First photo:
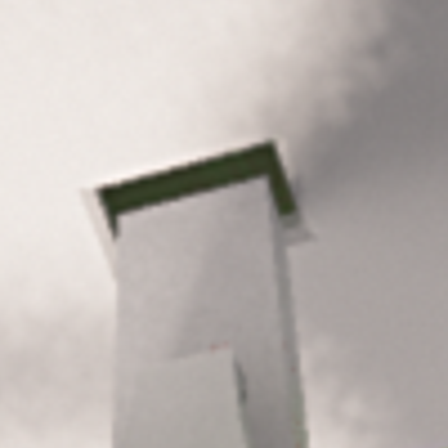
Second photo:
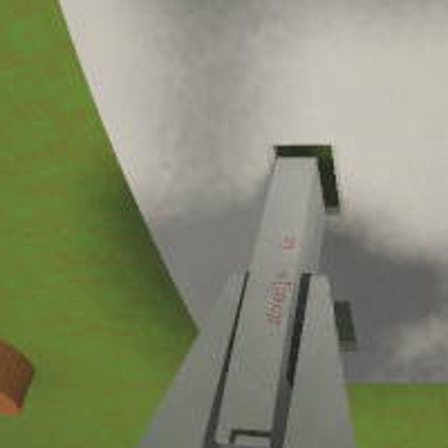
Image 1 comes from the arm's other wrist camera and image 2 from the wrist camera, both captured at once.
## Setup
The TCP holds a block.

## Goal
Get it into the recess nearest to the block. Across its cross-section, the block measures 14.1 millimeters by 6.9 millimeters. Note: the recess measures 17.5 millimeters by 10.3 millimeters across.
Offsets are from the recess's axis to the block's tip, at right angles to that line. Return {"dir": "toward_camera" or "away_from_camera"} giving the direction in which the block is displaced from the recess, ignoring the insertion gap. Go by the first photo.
{"dir": "away_from_camera"}
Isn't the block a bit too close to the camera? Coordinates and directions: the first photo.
No
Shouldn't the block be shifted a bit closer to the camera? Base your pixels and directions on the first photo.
Yes
